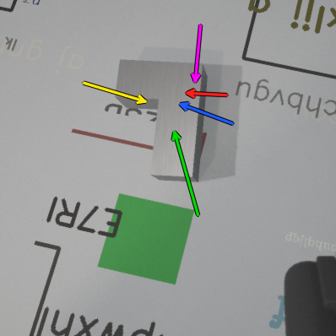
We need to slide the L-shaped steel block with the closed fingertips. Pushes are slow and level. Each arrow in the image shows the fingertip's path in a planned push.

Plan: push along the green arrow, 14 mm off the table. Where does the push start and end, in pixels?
From (197, 214) to (174, 132)

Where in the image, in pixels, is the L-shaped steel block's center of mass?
(170, 112)

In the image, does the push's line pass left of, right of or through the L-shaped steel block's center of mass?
Through it

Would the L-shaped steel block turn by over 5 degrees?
No.
